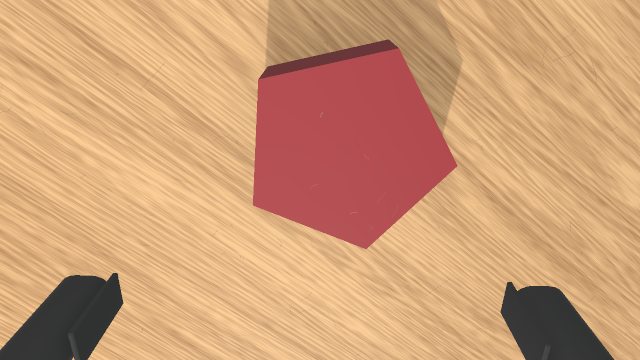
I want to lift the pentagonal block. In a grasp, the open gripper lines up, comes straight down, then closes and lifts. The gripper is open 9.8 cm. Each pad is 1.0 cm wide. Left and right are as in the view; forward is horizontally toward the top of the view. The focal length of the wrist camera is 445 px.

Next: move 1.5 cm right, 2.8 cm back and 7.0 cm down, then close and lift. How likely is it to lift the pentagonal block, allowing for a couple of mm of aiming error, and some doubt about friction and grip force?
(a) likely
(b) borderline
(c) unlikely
c

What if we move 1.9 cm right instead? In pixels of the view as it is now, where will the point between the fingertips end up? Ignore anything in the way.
(387, 293)

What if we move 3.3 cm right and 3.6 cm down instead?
(415, 224)

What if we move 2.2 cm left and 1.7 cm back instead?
(230, 341)

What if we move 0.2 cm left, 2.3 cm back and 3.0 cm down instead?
(310, 291)

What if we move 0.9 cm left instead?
(278, 292)

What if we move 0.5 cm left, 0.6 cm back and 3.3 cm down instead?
(299, 244)
